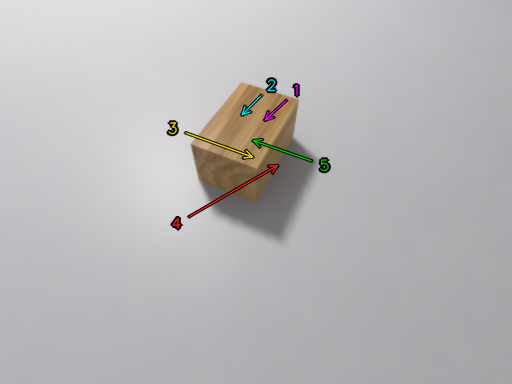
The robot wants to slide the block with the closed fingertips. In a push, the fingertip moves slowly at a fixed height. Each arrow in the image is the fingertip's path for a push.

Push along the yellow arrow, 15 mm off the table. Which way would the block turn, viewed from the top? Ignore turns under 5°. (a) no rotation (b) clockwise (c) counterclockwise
c
